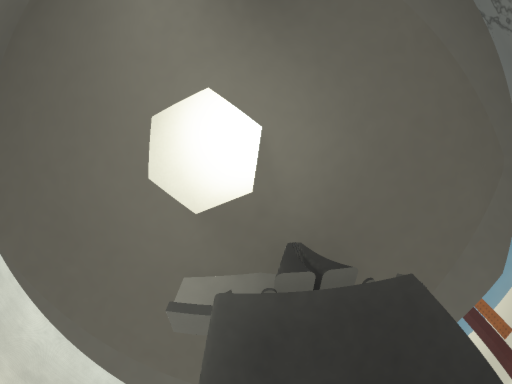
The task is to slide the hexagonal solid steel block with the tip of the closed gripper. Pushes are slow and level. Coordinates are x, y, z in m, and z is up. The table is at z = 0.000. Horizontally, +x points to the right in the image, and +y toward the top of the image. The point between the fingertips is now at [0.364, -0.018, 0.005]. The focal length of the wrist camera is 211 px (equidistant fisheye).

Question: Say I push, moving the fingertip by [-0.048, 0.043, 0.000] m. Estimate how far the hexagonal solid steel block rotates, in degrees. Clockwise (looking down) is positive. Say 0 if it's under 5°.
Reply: 29

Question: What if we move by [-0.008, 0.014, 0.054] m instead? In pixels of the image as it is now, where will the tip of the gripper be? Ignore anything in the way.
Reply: [302, 313]

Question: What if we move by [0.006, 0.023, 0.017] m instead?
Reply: [316, 230]

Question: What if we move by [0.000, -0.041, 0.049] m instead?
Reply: [299, 372]
